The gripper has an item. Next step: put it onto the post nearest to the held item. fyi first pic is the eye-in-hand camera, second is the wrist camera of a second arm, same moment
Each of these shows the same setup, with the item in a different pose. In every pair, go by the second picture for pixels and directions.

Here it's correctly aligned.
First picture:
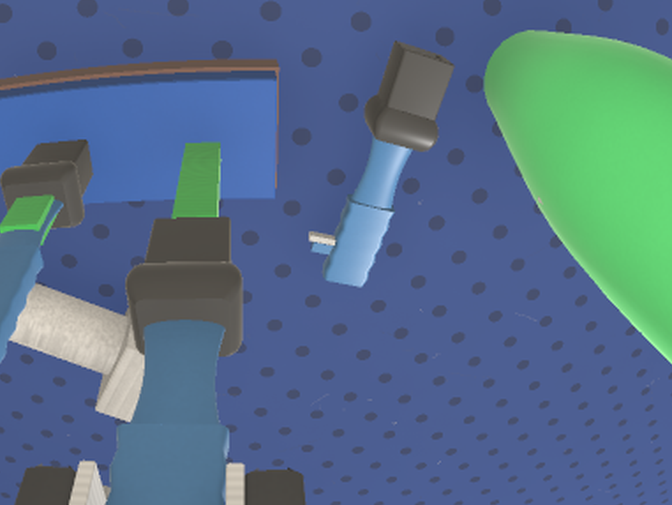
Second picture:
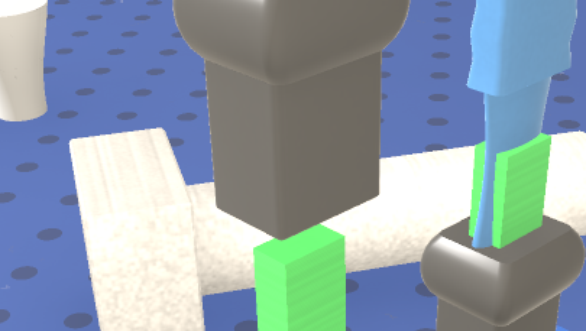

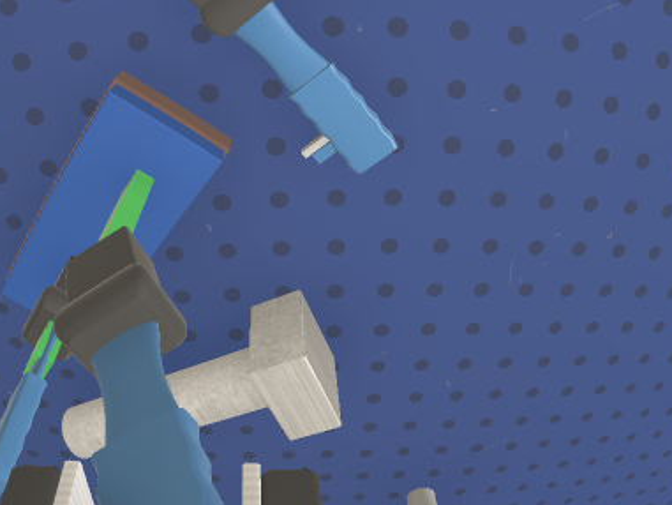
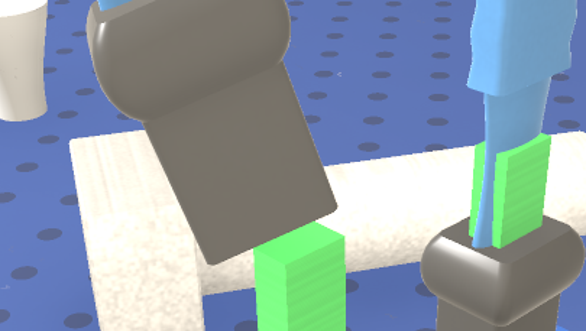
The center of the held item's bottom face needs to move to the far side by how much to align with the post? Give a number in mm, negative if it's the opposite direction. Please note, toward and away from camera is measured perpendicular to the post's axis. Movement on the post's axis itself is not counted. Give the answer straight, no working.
2
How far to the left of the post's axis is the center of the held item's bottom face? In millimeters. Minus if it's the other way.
4
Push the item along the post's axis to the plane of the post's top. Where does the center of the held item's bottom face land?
(266, 254)

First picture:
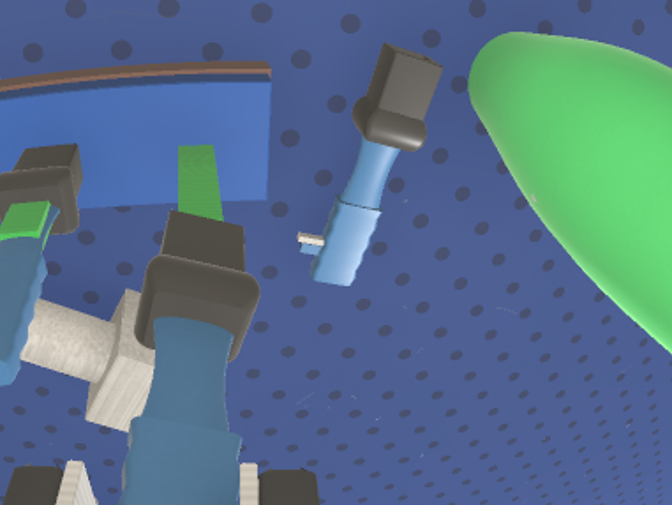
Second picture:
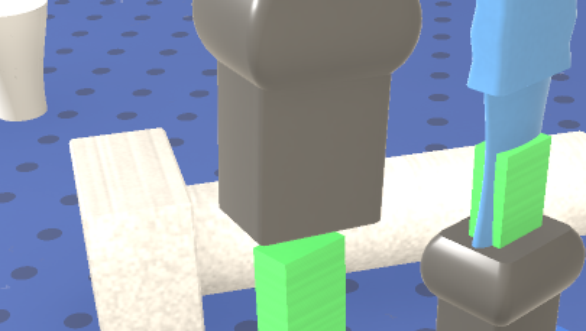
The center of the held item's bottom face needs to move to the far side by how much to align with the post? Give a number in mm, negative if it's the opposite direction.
0
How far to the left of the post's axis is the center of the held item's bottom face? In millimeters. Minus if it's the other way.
0
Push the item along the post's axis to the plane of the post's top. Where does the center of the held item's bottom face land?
(299, 241)
